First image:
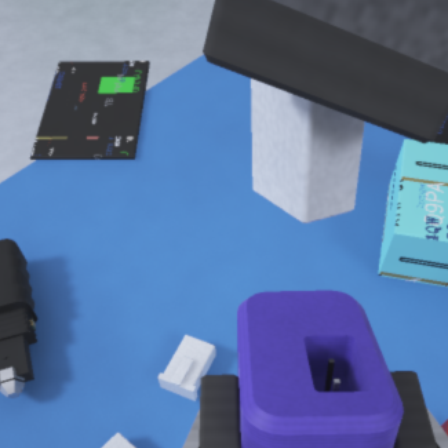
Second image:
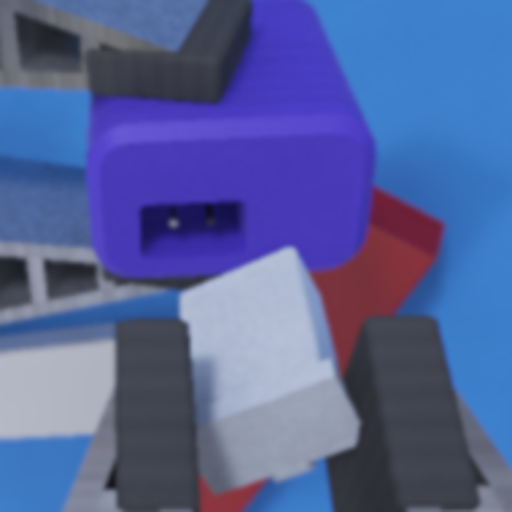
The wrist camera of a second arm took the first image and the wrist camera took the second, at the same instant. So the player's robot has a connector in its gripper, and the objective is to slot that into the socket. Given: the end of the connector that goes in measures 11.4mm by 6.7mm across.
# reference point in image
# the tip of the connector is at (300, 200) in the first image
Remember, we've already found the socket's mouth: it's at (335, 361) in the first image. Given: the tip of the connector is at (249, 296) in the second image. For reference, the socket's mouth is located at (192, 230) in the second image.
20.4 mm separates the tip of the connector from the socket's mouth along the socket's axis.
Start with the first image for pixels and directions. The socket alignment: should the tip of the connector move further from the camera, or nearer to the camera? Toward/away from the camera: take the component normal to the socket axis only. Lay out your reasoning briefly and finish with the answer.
The first image: tip at (300, 200), socket at (335, 361)
The second image: tip at (249, 296), socket at (192, 230)
Let g be the gap along the axis, d the offset away from the first image's camera, and s the offset to the right in the first image
s ≈ -6.4 mm
In the first image it looks 17.5 mm out along the axis: 0.79 g + 0.61 d + 0.04 s = 17.5
In the second image it looks 4.5 mm across the axis (right is positive): 0.96 d - 0.29 s = 4.5
Solving: g = 20.3 mm, d = 2.8 mm
So: nearer
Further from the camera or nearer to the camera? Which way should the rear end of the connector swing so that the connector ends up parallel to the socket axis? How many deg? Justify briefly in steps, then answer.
Tip at (300, 200)
10 mm back along its center line: (305, 101)
If it were straight, that would be at (308, 101)
The difference has a component of 0.6 px nearer to the camera
At about 2.32 px/mm, that's 0.6 / 2.32 = 0.3 mm
Its rear end leans asin(0.3 / 10) = 2° that way, so its tip points further from the camera
So: further, 2 deg
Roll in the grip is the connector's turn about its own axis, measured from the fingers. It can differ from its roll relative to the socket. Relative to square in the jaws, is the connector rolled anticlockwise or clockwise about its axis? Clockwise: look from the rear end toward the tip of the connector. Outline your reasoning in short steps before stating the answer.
Across its tip, its midline runs from (275, 206) to (325, 194)
Square in the fingers, that would run from (271, 201) to (330, 199)
So it's rolled about 28° anticlockwise
So: anticlockwise
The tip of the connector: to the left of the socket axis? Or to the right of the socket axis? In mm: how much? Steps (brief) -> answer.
Tip at (300, 200), socket at (335, 361)
Gap along the axis ≈ 20.4 mm
Pushed straight in, it lands at (289, 344)
Its miss has a component of 47.5 px to the left
Scale that way ≈ 7.43 px/mm
Offset = 47.5 / 7.43 = 6.4 mm
So: left, 6.4 mm
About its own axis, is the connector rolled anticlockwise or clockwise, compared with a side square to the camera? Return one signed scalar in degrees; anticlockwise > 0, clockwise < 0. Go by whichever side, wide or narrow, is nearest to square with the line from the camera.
34
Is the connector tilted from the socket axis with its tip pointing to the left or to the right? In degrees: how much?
right, 1 deg
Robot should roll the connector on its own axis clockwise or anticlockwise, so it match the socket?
clockwise
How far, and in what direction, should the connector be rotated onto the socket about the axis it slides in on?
26 degrees clockwise
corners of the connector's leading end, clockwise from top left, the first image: (250, 190), (298, 179), (356, 211), (303, 225)
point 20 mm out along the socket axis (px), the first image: (358, 216)
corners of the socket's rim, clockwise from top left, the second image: (138, 204), (247, 200), (245, 254), (141, 258)
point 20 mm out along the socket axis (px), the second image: (205, 343)
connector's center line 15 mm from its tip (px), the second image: (266, 404)
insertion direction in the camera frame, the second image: [0.01, -0.60, 0.80]
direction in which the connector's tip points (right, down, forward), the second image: [0.03, -0.57, 0.82]
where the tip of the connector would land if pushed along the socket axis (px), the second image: (229, 184)
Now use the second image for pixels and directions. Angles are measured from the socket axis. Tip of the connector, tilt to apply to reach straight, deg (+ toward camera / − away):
2°
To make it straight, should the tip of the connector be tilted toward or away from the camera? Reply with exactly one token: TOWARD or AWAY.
TOWARD
